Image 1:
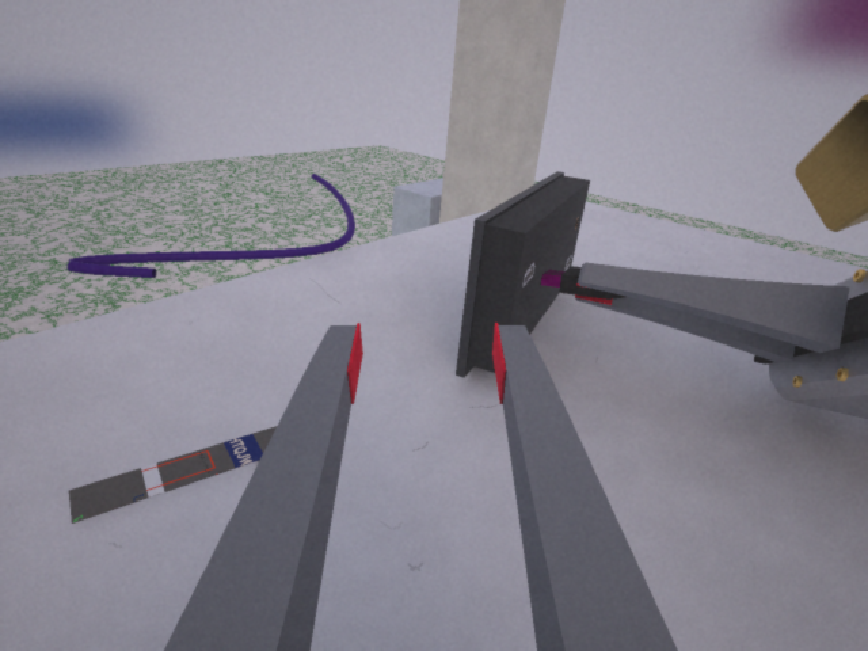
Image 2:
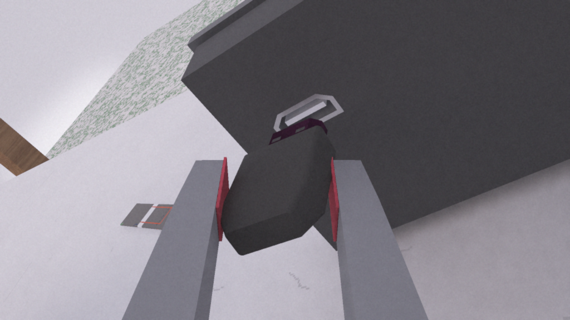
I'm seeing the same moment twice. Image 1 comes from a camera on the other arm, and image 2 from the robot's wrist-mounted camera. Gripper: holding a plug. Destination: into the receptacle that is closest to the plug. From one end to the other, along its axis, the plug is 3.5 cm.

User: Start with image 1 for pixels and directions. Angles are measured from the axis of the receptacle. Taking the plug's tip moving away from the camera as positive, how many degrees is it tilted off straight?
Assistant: 4°
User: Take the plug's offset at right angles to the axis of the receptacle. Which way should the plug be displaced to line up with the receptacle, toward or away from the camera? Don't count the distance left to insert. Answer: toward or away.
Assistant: away
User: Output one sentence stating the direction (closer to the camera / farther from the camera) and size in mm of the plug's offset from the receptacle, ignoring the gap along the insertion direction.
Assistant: The plug is 1.4 mm closer to the camera.
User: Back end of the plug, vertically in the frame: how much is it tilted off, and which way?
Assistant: 6°, up
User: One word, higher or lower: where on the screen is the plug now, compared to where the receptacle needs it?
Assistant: higher
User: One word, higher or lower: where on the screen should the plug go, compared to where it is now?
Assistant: lower
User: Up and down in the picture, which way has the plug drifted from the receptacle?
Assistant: Up
